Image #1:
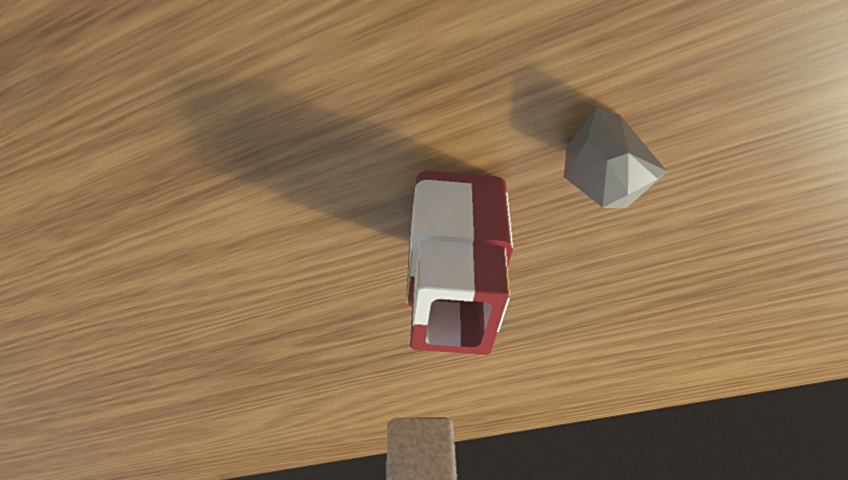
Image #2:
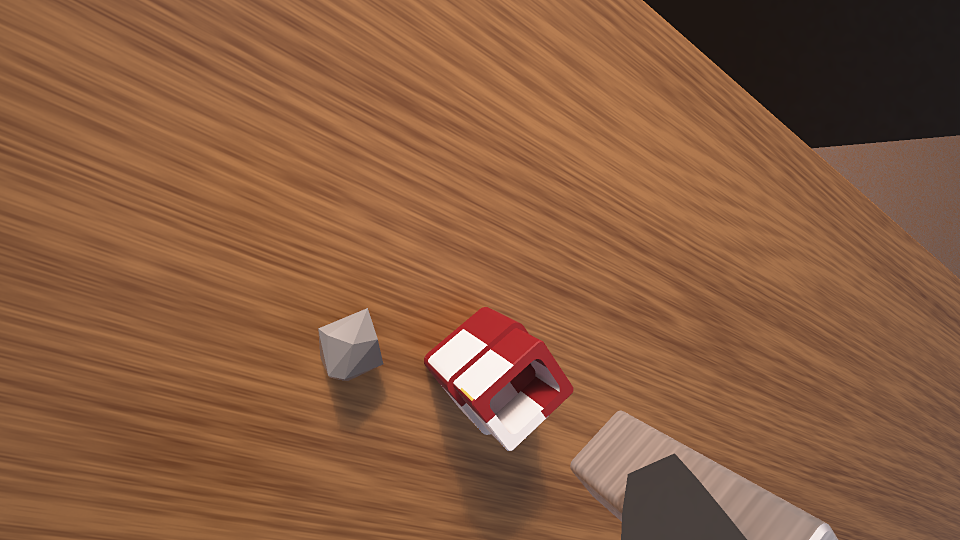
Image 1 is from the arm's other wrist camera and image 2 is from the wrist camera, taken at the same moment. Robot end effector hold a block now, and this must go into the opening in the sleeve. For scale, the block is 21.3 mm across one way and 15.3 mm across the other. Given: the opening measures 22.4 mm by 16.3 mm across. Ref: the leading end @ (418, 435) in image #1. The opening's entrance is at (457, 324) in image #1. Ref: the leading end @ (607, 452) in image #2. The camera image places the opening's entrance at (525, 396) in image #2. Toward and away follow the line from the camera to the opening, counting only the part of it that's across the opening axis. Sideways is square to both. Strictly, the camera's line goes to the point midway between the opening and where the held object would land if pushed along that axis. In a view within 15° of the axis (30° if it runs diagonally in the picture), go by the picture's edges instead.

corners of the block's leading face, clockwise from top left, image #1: (390, 417), (449, 416), (443, 450), (390, 451)
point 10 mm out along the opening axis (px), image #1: (457, 355)
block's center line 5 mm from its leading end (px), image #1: (419, 455)
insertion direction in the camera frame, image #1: [0.03, -0.74, 0.67]
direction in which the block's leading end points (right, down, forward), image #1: [-0.03, -0.74, 0.67]
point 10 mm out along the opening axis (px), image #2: (541, 408)
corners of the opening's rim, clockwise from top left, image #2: (486, 402), (538, 355), (562, 390), (512, 437)
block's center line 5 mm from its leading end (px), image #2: (618, 461)
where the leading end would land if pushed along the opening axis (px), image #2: (547, 408)
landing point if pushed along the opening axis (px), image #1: (422, 329)
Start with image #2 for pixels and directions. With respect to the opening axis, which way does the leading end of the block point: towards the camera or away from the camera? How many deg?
away, 3 degrees
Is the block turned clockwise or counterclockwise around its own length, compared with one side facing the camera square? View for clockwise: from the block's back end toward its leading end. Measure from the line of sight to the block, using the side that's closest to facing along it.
clockwise
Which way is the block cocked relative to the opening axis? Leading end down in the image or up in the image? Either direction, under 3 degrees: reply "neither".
neither
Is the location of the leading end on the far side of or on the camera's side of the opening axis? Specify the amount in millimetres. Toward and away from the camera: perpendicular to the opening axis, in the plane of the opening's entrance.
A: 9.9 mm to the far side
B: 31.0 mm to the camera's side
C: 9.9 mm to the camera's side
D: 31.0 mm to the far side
A
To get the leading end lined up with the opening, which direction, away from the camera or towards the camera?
towards
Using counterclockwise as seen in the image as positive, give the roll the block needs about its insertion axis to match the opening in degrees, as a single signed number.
-3
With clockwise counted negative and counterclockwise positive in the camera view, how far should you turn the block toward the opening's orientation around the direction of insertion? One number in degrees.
-3°
